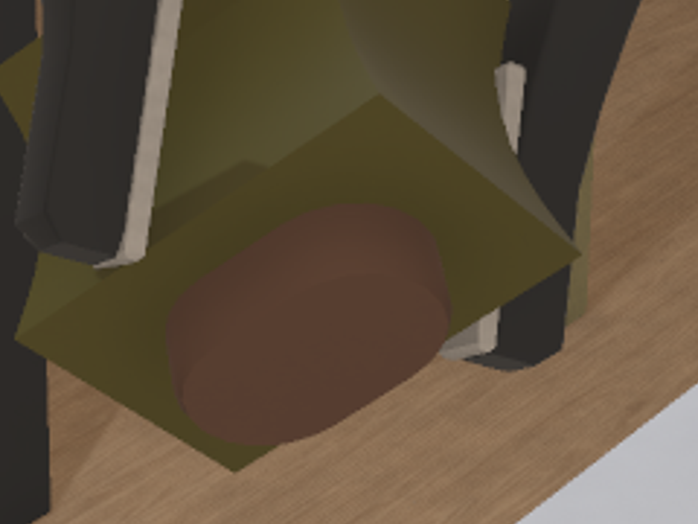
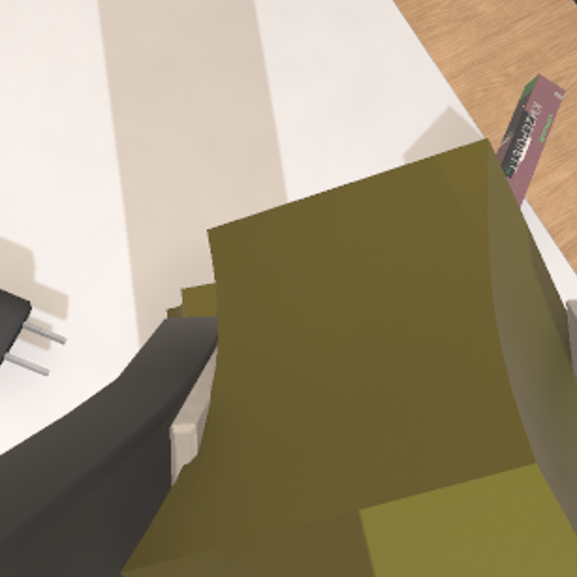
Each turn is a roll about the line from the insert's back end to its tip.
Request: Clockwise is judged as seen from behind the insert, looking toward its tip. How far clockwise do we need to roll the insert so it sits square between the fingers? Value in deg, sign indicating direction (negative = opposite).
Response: +21
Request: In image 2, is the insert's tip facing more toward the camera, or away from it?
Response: Away
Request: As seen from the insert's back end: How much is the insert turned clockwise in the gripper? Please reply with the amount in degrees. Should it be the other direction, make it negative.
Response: -21
